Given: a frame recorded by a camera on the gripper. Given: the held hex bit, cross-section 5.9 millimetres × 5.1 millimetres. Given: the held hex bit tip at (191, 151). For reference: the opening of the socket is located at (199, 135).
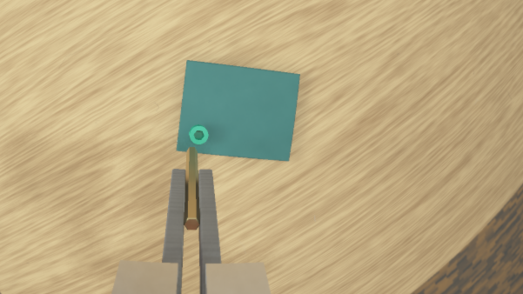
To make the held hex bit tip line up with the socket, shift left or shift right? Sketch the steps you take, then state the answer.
Tip at (191, 151), socket at (199, 135)
Gap along the axis ≈ 22.5 mm
Pushed straight in, it lands at (190, 144)
Its miss has a component of 8.4 px left
Scale that way ≈ 1.64 px/mm
Offset = 8.4 / 1.64 = 5.1 mm
So: right

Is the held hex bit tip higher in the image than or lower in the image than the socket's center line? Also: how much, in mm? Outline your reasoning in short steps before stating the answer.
Tip at (191, 151), socket at (199, 135)
Gap along the axis ≈ 22.5 mm
Pushed straight in, it lands at (190, 144)
Its miss has a component of 9.1 px down in the image
Scale that way ≈ 1.62 px/mm
Offset = 9.1 / 1.62 = 5.6 mm
So: lower, 5.6 mm

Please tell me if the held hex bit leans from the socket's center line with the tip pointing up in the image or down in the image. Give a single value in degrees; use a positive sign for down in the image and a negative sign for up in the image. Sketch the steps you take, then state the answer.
Tip at (191, 151)
50 mm back along its center line: (191, 192)
If it were straight, that would be at (196, 174)
The difference has a component of 18.3 px down in the image
At about 2.33 px/mm, that's 18.3 / 2.33 = 7.9 mm
Its back end leans asin(7.9 / 50) = 9° that way, so its tip points up in the image
So: -9

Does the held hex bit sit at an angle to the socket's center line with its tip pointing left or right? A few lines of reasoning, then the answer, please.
Tip at (191, 151)
50 mm back along its center line: (191, 192)
If it were straight, that would be at (196, 174)
The difference has a component of 4.3 px left
At about 2.46 px/mm, that's 4.3 / 2.46 = 1.7 mm
Its back end leans asin(1.7 / 50) = 2° that way, so its tip points right
So: right
